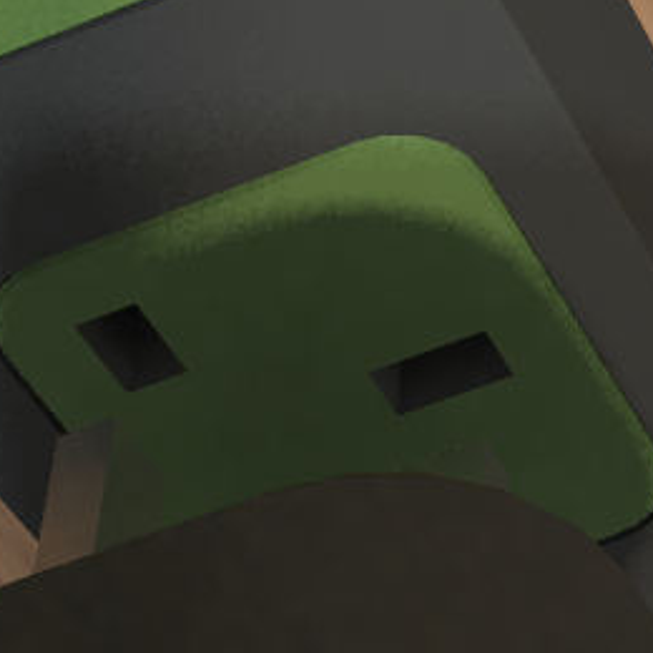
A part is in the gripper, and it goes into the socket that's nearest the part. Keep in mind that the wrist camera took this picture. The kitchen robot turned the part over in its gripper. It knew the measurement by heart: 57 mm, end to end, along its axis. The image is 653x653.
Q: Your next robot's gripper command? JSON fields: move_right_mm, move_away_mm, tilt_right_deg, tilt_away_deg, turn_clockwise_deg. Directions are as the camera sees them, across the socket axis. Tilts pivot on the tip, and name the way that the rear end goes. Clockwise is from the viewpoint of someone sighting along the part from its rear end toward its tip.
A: {"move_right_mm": 0.0, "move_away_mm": 0.0, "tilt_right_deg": -1, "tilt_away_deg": -1, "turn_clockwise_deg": 0}
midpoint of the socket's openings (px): (339, 409)
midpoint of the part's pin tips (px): (333, 508)
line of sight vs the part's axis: 51 deg
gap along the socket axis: 8.2 mm
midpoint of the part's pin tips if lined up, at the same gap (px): (333, 508)
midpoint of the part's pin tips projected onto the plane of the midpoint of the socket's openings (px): (339, 410)
